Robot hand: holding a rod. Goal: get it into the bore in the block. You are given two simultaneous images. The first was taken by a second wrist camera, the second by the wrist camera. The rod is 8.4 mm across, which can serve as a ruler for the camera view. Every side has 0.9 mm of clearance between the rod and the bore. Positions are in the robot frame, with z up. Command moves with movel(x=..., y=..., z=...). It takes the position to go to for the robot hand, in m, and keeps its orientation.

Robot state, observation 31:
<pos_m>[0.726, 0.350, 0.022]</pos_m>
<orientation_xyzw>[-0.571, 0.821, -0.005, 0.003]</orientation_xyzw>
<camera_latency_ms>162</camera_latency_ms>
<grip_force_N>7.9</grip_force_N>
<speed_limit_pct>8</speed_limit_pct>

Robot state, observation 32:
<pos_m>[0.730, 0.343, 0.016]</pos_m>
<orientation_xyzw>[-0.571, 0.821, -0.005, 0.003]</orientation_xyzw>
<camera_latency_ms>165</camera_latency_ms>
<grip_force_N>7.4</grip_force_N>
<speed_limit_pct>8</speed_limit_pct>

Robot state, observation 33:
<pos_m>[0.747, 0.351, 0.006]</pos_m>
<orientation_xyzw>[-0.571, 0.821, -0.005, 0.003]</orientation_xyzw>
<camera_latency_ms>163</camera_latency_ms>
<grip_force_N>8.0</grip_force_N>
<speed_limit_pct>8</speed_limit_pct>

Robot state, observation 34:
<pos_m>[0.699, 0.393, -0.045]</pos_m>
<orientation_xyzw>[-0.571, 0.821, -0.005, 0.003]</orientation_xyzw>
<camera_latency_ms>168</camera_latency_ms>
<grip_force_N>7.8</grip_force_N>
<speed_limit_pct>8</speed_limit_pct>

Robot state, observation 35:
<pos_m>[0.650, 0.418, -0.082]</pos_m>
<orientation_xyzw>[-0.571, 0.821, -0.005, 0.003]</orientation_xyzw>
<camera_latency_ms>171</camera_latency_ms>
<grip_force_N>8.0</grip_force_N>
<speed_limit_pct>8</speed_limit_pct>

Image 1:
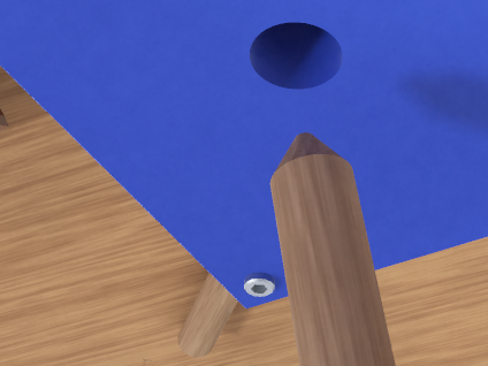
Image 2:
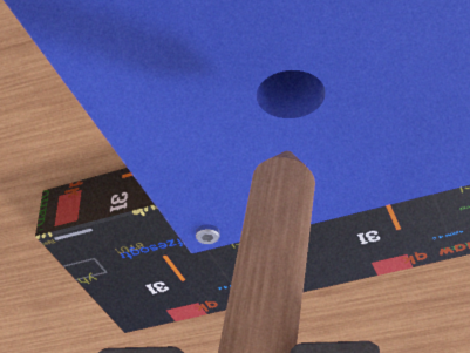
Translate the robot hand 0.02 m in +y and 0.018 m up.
movel(x=0.650, y=0.438, z=-0.064)
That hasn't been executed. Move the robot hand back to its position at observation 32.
movel(x=0.730, y=0.343, z=0.016)
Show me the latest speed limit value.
8%
